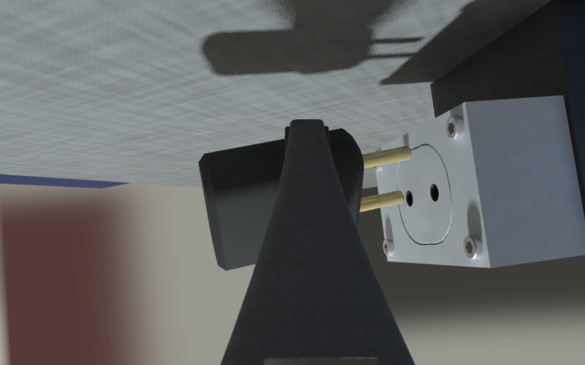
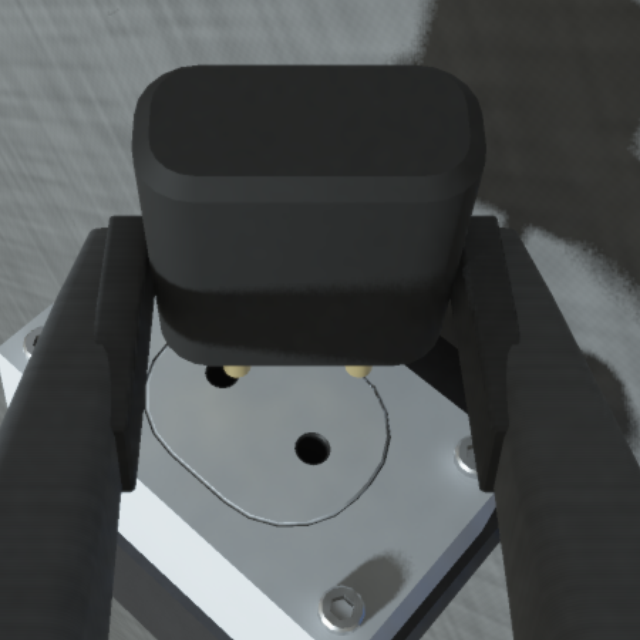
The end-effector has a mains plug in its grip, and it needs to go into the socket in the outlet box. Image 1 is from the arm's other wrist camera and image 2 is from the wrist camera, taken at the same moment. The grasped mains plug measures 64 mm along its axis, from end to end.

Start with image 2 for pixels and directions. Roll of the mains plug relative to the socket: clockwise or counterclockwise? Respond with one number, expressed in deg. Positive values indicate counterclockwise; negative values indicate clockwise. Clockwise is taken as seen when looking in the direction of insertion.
41.8
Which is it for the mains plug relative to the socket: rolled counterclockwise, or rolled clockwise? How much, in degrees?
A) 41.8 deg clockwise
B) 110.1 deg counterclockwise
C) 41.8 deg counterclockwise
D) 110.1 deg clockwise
C
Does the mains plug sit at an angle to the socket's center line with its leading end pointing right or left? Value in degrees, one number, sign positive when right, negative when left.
3.6
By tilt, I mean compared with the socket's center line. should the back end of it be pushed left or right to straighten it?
right
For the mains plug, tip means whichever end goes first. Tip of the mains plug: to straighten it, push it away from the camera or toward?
Toward
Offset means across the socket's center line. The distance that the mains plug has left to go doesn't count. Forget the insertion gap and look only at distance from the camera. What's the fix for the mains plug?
Move it toward the camera.
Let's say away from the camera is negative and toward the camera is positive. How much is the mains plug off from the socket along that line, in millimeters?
-6.3 mm
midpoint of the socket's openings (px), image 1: [421, 195]
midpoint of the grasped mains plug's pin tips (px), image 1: [405, 175]
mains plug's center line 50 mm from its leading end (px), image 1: [254, 206]
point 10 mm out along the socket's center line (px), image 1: [392, 198]
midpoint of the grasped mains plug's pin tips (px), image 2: [297, 366]
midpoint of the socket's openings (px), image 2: [266, 410]
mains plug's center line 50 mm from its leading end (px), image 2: [305, 190]
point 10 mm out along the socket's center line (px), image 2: [271, 379]
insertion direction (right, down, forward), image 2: [-0.08, 0.58, 0.81]
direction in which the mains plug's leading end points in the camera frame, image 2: [0.00, 0.53, 0.85]
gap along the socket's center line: 4.3 mm
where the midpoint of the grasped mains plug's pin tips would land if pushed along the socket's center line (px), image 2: [295, 379]
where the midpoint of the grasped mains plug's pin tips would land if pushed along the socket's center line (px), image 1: [417, 173]
